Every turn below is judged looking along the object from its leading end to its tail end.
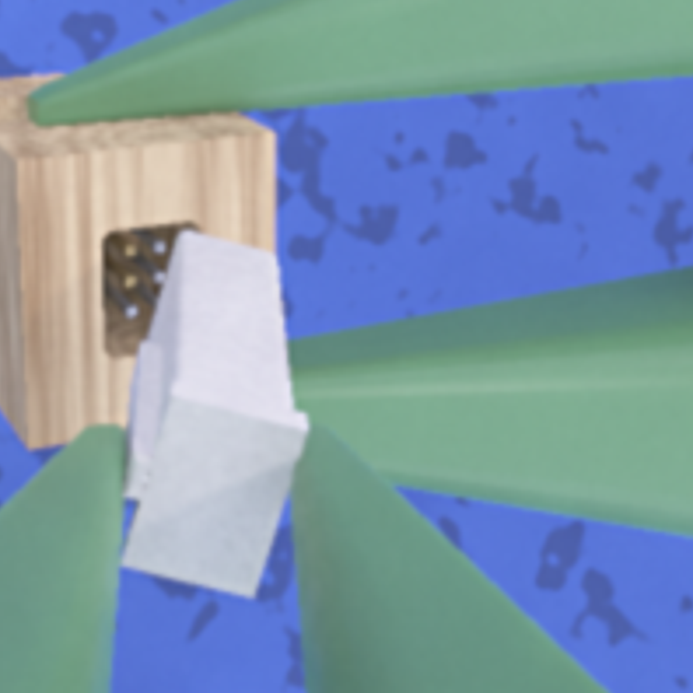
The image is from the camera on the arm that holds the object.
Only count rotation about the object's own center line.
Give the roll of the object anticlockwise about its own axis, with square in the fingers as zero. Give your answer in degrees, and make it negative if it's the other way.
16
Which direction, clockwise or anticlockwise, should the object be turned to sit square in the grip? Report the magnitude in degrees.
clockwise, 16 degrees
